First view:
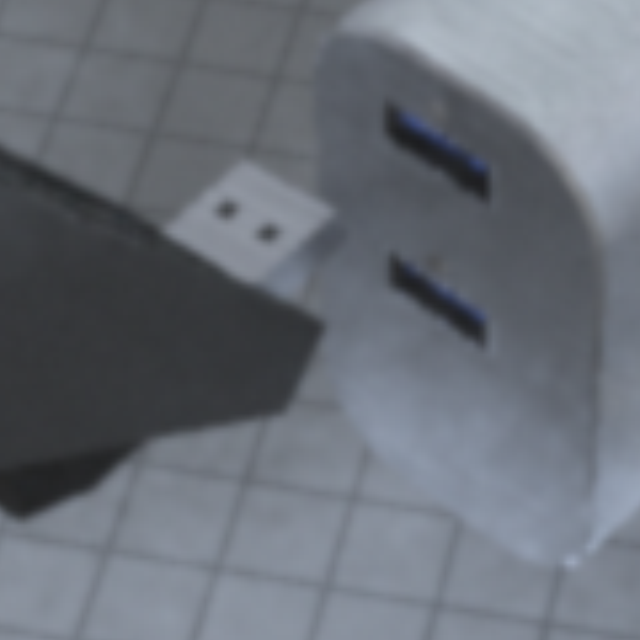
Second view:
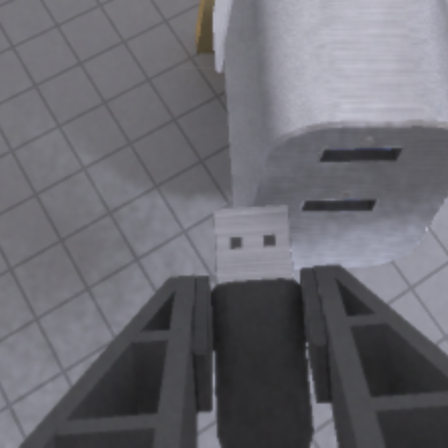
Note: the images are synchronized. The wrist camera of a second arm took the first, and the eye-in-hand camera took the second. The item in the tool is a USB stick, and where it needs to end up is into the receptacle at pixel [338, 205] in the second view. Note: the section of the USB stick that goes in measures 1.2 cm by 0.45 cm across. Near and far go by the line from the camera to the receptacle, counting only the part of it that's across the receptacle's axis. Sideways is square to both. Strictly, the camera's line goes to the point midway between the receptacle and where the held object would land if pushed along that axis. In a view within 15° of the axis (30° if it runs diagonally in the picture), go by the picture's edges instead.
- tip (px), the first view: [296, 199]
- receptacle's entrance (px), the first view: [438, 300]
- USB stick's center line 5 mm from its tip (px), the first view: [258, 234]
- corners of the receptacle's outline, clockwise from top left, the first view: [387, 248], [489, 318], [489, 353], [387, 283]
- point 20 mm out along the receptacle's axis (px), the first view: [282, 432]
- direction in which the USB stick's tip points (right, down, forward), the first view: [0.62, -0.59, 0.52]
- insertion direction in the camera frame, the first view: [0.62, -0.52, 0.58]
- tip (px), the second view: [250, 209]
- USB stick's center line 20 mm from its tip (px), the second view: [259, 341]
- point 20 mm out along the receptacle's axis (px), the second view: [354, 329]
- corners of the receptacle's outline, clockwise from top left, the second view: [304, 200], [377, 199], [371, 210], [300, 212]
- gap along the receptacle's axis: 2 mm
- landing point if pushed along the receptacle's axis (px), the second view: [249, 198]
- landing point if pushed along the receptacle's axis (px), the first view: [311, 187]
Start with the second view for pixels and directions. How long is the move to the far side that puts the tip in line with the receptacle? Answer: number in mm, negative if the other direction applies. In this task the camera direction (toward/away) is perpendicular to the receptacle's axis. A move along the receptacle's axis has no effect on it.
6
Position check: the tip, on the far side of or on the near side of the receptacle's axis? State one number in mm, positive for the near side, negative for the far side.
6
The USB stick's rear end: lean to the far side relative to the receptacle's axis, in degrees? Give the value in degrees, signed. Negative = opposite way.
5
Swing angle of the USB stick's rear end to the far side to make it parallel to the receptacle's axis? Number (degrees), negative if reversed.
-5
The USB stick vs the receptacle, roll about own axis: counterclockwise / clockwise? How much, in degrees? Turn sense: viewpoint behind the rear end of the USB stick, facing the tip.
8° counterclockwise
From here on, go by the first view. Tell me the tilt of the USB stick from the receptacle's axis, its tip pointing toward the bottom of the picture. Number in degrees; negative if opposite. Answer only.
-3
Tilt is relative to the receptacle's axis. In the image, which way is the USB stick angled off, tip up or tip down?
Tip up
